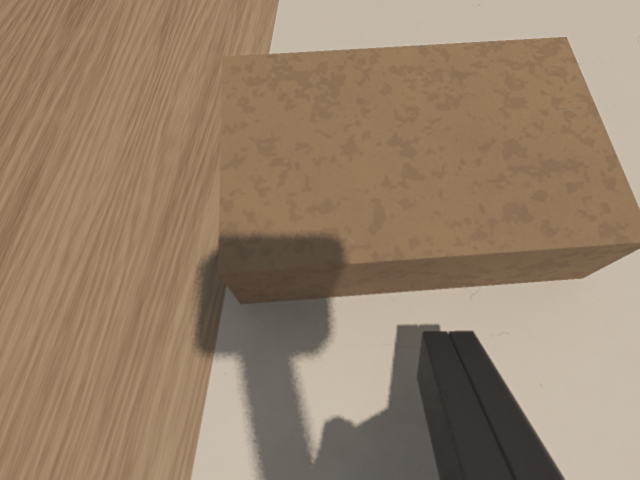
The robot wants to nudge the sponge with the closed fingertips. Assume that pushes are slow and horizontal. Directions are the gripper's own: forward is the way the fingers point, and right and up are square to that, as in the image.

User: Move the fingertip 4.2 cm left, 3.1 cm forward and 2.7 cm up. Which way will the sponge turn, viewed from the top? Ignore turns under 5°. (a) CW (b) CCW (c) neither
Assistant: a

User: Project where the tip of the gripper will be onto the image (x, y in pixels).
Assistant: (276, 206)
